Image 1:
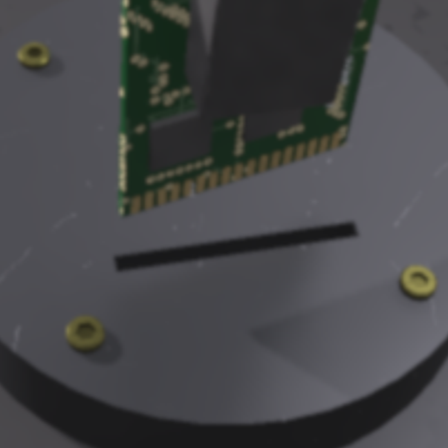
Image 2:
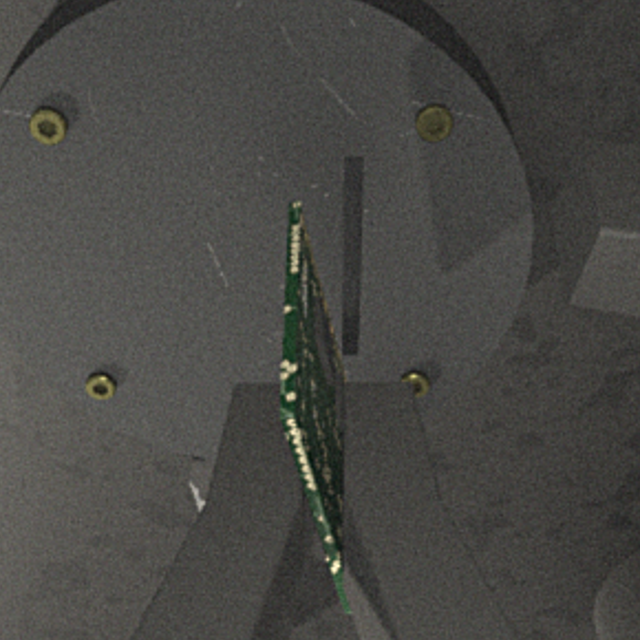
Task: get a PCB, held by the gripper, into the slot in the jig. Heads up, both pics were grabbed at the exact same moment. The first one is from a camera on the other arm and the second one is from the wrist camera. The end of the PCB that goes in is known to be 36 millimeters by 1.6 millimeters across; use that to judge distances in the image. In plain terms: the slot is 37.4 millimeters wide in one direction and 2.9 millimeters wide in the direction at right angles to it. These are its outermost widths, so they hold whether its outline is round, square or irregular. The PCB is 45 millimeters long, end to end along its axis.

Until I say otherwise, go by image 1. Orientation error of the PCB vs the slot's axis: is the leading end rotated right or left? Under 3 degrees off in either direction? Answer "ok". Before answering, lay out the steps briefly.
Leading end at [234, 177]
10 mm back along its center line: [240, 132]
If it were straight, that would be at [240, 132]
The difference has a component of 0.0 px left
At about 7.19 px/mm, that's 0.0 / 7.19 = 0.0 mm
Its tail end leans asin(0.0 / 10) = 0° that way
Answer: ok
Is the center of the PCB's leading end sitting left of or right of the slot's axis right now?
left
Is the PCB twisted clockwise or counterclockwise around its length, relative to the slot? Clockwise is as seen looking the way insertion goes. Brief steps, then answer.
Across its leading end, its midline runs from [120, 214] to [342, 142]
Matched to the slot, that would run from [113, 194] to [353, 161]
So it's rolled about 12° counterclockwise
Answer: counterclockwise
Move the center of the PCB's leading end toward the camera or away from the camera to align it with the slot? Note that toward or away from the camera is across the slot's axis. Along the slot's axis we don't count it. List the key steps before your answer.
Image 1: leading end at [234, 177], slot at [237, 246]
Image 2: leading end at [321, 303], slot at [352, 263]
Let g be the gap along the axis, d the offset away from image 1's camera, and s the offset to the right in image 1
s ≈ -1.8 mm
In image 1 it looks 9.7 mm out along the axis: 0.58 g + 0.81 d + 0.01 s = 9.7
In image 2 it looks 5.8 mm out along the axis: 0.56 g - 0.33 d - 0.76 s = 5.8
Solving: g = 10.5 mm, d = 4.5 mm
Answer: toward
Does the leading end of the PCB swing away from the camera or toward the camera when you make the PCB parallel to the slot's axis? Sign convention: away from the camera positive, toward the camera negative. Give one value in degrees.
0
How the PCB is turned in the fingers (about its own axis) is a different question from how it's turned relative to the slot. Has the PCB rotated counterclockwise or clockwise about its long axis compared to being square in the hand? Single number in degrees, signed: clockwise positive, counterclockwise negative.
-12
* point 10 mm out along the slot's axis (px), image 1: [243, 205]
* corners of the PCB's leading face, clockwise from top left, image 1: [118, 210], [340, 138], [345, 146], [122, 218]
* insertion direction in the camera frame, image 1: [-0.02, 0.68, 0.73]
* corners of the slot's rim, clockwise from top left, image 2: [344, 156], [363, 156], [358, 354], [341, 354]
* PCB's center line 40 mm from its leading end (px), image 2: [322, 496]
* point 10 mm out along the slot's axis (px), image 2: [353, 300]
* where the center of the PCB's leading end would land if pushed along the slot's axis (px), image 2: [321, 264]
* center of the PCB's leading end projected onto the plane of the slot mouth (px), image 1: [229, 220]
